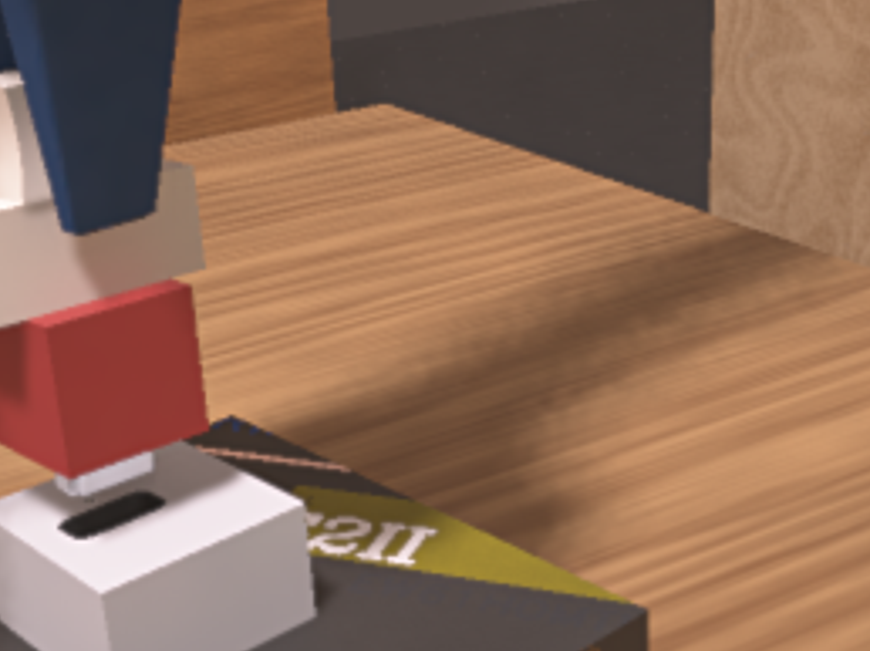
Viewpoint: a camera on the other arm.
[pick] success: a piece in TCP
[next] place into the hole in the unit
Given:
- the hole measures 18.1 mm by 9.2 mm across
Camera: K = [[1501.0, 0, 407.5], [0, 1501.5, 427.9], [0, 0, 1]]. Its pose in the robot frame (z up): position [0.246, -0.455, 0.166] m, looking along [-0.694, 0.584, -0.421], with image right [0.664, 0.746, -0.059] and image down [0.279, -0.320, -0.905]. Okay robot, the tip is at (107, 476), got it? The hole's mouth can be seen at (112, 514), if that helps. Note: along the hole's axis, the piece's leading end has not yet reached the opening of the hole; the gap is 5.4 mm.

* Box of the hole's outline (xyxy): [51, 487, 173, 543]
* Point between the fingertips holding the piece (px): (73, 215)
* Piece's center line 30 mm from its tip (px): (81, 305)
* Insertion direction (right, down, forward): [0.06, 0.91, 0.42]
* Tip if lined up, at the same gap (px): (108, 485)
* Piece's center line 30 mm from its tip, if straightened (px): (80, 308)
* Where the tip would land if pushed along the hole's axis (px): (112, 505)
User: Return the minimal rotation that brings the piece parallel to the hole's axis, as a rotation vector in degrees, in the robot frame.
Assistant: [2, 2, 0]
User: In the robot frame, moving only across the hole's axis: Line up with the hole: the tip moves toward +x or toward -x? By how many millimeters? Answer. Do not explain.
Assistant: +x, 3.0 mm
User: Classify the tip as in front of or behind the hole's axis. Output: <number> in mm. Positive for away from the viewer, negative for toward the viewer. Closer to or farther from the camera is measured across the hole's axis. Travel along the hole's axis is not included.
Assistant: 3.5
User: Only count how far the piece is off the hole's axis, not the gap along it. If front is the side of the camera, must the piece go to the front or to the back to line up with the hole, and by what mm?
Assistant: To the front, 3.5 mm.
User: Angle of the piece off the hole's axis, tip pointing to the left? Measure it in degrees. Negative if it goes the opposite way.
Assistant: 0
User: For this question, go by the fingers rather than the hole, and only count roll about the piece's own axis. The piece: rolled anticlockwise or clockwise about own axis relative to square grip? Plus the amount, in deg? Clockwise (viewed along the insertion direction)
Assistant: Clockwise, 6°
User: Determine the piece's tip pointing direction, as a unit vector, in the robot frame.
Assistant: [0.04, -0.03, -1.00]
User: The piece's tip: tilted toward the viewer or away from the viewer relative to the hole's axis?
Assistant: Toward
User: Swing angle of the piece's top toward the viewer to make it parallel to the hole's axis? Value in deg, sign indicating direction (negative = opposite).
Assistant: 3
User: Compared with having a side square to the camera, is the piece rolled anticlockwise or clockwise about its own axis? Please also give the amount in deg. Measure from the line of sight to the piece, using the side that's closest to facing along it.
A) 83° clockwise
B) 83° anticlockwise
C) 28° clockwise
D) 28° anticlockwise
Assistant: D
